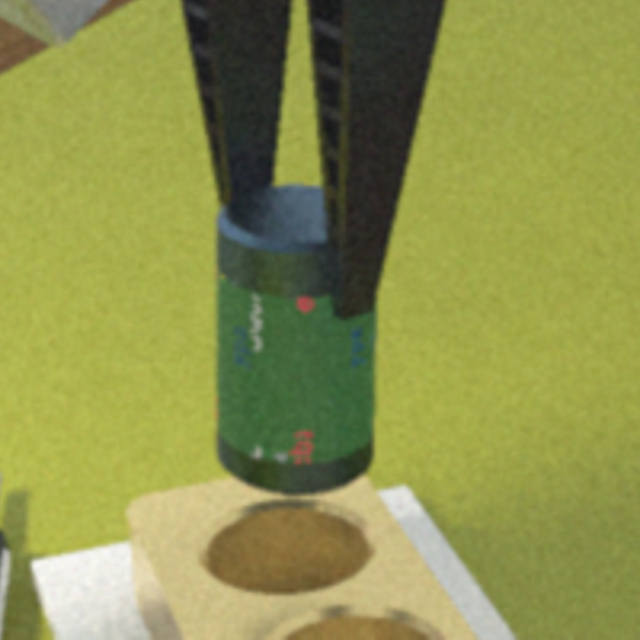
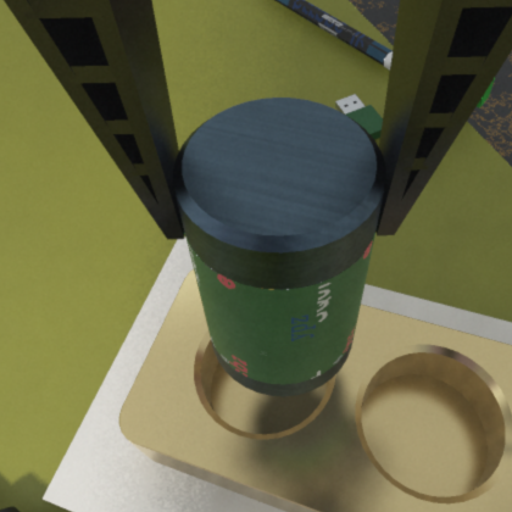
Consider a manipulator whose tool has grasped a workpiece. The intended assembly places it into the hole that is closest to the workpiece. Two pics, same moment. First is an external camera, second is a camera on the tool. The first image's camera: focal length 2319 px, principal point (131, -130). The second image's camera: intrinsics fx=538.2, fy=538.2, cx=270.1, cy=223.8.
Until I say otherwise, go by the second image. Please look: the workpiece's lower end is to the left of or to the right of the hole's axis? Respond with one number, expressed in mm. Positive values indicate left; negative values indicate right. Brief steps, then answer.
Bottom at (282, 330), hole at (264, 364)
Gap along the axis ≈ 27.8 mm
Pushed straight in, it lands at (286, 365)
Its miss has a component of 21.5 px right
Scale that way ≈ 3.05 px/mm
Offset = 21.5 / 3.05 = 7.0 mm
So: -7.0
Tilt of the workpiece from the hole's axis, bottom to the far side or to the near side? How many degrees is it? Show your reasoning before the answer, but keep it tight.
If it were straight, the workpiece would be seen about 24° from end-on
It's seen about 28° from end-on
Its back end leans 28 - 24 = 4° to the far side, so its bottom points to the near side
So: 4° to the near side
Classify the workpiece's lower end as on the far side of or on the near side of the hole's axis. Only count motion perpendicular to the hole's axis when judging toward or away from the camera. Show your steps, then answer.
The second image: bottom at (282, 330), hole at (264, 364)
The first image: bottom at (294, 459), hole at (286, 544)
Let g be the gap along the axis, d the offset away from the second image's camera, and s the offset to the right in the second image
s ≈ 7.0 mm
In the second image it looks 8.1 mm out along the axis: 0.36 g + 0.93 d - 0.05 s = 8.1
In the first image it looks 20.7 mm out along the axis: 0.86 g + 0.35 d - 0.37 s = 20.7
Solving: g = 27.8 mm, d = -1.7 mm
So: near side
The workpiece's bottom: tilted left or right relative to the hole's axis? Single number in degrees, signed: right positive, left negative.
-3
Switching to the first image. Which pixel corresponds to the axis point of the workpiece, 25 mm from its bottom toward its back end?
(295, 370)
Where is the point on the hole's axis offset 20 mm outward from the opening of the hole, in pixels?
(281, 475)
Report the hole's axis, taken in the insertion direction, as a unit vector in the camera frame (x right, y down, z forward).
[0.09, 0.96, 0.25]
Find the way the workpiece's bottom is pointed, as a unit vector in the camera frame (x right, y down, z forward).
[0.01, 0.97, 0.25]
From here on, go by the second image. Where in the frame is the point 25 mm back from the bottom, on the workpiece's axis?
(281, 282)
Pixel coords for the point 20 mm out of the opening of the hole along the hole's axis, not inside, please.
(259, 340)
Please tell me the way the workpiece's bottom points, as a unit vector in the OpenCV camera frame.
[0.03, 0.62, 0.78]
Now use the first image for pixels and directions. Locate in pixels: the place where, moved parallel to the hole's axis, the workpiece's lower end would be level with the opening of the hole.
(302, 556)
